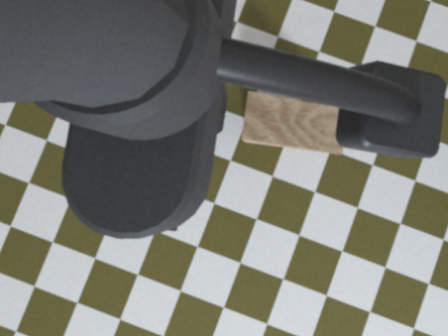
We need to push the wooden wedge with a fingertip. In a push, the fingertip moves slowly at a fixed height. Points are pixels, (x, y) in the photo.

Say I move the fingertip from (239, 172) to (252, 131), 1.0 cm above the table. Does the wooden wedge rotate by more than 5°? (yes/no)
yes

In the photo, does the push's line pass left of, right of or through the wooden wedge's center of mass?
Left of it

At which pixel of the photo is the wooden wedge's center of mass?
(283, 122)

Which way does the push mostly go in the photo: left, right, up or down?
up
